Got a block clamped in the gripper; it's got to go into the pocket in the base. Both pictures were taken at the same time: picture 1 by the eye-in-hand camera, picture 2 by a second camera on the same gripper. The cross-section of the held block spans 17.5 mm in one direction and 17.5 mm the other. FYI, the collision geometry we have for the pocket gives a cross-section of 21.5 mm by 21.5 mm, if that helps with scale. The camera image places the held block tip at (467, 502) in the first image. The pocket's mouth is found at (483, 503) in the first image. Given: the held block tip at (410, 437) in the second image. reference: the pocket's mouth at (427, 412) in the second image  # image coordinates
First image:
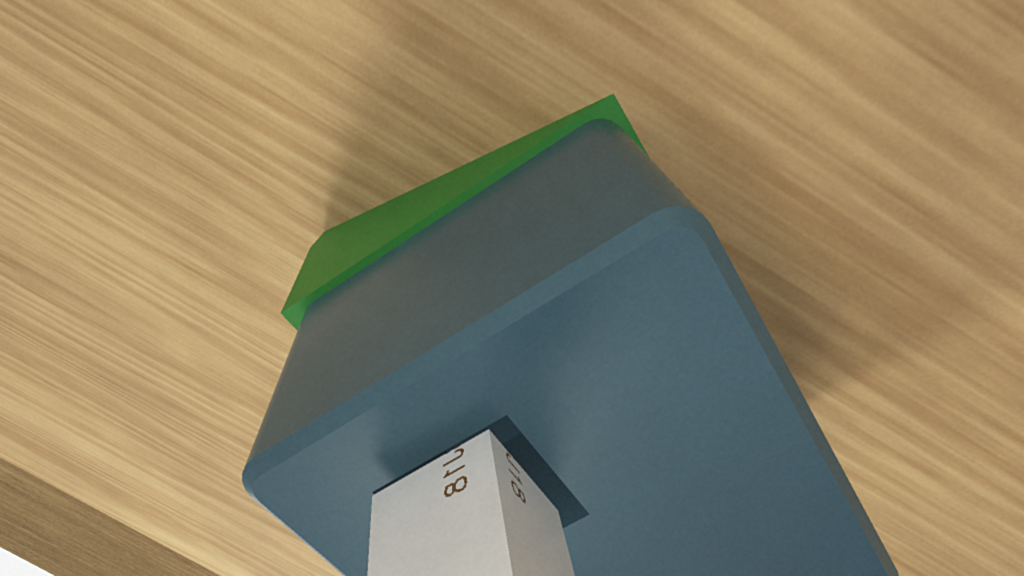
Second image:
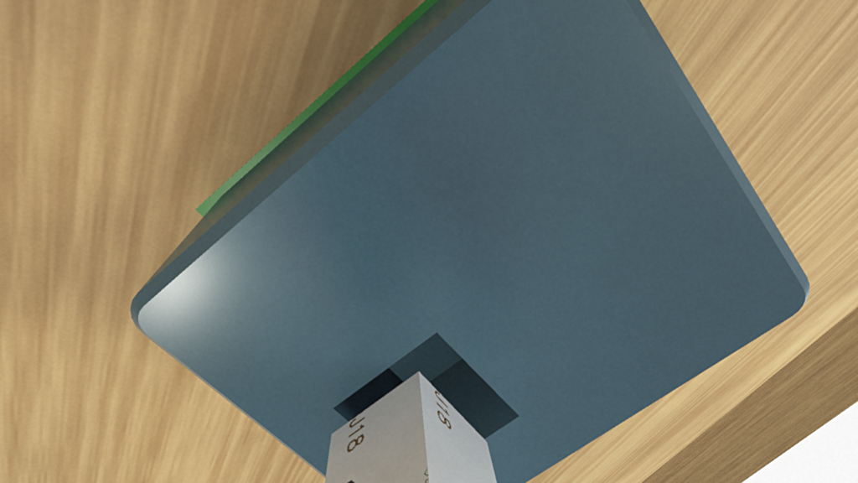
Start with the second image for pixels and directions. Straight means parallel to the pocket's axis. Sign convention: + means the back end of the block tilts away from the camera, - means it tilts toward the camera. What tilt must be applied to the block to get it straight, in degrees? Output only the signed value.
+3

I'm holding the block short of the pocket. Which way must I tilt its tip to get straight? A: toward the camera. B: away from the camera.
A
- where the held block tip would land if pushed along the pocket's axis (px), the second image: (409, 425)
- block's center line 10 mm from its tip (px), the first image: (474, 564)
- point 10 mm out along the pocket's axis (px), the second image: (430, 458)
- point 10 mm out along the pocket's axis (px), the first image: (487, 562)
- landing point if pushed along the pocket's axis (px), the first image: (467, 487)

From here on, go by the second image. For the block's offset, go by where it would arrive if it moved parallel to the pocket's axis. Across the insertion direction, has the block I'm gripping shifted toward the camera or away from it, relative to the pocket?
It has shifted away from the camera.

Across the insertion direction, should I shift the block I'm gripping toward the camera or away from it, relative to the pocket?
I should shift it toward the camera.
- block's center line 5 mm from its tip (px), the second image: (411, 459)
